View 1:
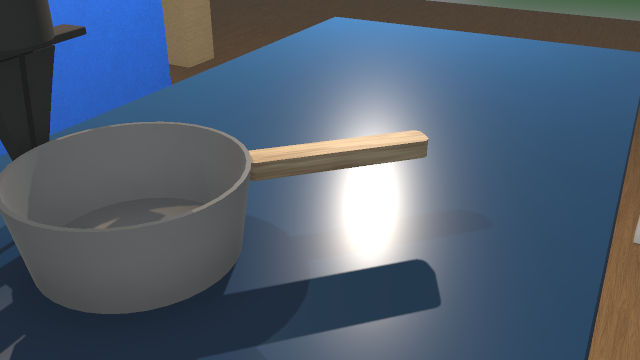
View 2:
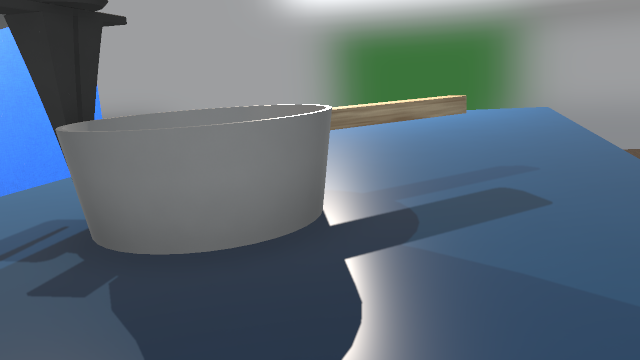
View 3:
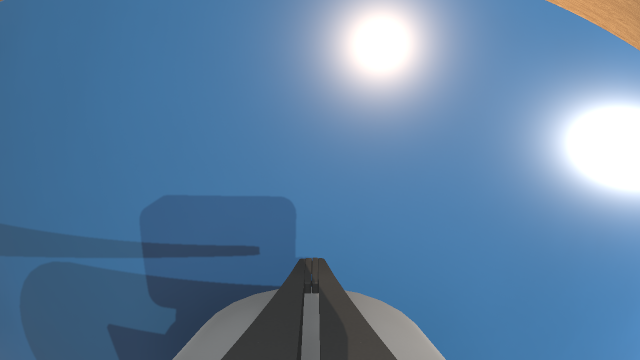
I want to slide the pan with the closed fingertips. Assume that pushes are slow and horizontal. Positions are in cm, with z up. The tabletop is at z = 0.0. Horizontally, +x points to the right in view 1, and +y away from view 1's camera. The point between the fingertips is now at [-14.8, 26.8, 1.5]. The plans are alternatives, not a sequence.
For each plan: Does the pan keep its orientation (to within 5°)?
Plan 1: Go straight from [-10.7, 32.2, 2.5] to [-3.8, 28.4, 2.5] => No.
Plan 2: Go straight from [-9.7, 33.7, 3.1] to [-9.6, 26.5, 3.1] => No.
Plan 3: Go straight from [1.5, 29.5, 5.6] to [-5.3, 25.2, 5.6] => No.
